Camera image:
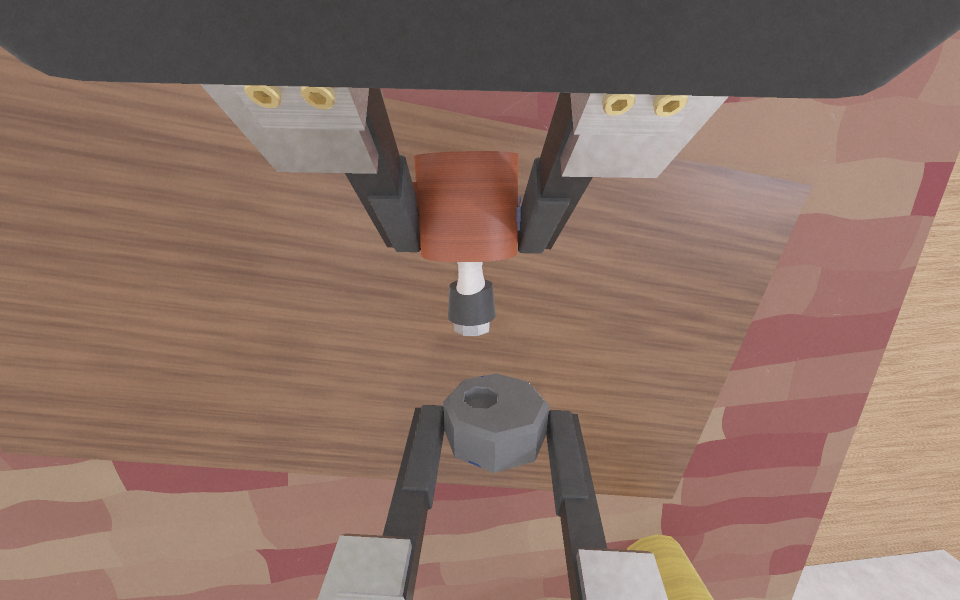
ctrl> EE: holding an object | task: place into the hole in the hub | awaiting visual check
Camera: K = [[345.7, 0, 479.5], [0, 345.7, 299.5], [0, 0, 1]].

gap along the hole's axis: 30 mm
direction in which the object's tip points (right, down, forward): [0.02, 0.95, 0.31]
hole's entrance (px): [480, 396]
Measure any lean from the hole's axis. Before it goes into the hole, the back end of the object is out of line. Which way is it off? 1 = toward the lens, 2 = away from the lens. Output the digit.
2
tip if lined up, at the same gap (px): [481, 329]
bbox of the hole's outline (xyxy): [464, 387, 497, 407]
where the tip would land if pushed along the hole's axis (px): [472, 396]
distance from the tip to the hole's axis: 4 mm
